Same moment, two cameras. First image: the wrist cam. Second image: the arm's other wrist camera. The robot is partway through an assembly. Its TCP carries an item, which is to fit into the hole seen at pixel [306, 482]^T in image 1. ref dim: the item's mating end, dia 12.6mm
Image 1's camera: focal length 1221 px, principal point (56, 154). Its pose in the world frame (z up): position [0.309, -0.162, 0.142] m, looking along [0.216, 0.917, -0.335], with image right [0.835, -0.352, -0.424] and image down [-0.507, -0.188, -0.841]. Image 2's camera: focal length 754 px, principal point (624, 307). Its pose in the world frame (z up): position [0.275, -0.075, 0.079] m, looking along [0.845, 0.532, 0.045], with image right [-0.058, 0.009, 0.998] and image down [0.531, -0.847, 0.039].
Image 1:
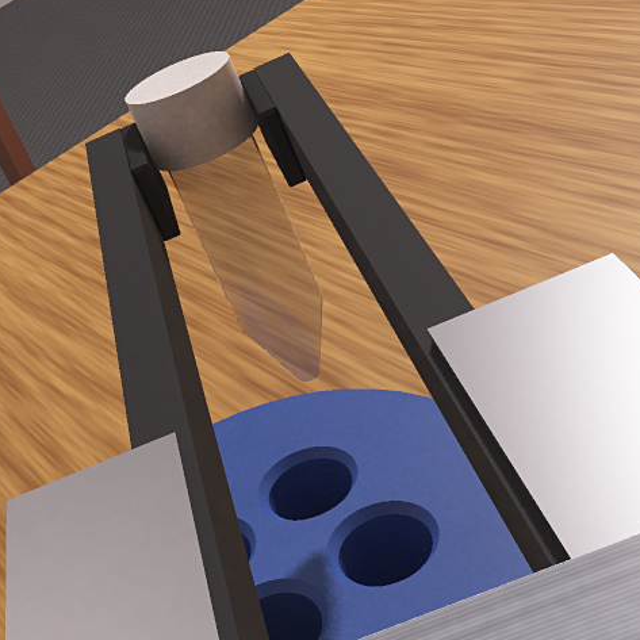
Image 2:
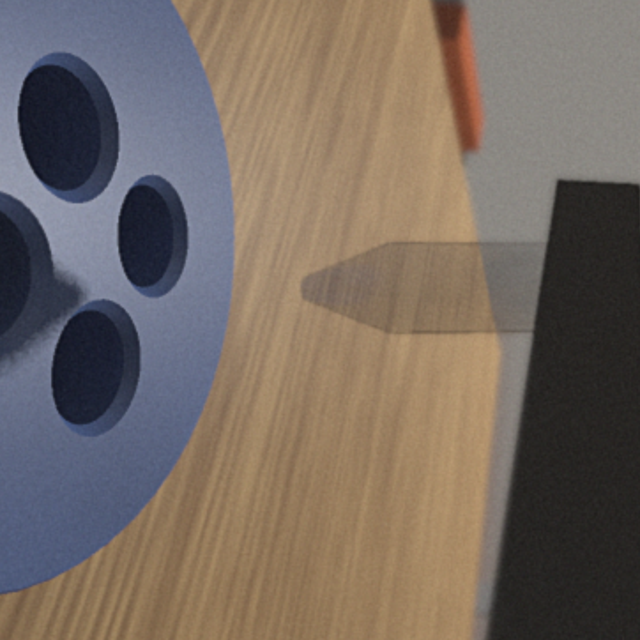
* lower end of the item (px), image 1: (309, 375)
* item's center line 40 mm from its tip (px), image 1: (201, 132)
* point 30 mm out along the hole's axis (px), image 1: (231, 323)
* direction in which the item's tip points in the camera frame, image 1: [0.42, 0.87, 0.26]
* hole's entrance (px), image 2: (155, 236)
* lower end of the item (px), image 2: (304, 288)
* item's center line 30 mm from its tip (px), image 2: (529, 287)
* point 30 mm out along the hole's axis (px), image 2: (393, 246)
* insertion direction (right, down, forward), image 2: [-1.00, -0.04, -0.04]
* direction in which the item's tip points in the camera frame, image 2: [-0.99, 0.01, -0.11]
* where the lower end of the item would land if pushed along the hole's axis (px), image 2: (170, 283)
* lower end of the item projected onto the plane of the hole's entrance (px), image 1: (351, 466)
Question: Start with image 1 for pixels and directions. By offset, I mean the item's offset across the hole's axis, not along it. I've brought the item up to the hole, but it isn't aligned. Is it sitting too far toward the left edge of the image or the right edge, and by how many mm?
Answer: The right edge, 7.0 mm
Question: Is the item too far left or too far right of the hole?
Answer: right
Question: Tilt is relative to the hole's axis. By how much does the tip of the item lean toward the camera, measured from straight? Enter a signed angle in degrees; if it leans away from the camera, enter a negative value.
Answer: 4.6°
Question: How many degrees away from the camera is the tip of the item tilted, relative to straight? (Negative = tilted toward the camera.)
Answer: -4.6°
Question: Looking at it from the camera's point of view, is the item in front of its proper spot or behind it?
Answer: front
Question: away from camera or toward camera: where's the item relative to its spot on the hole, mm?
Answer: toward camera, 0.6 mm
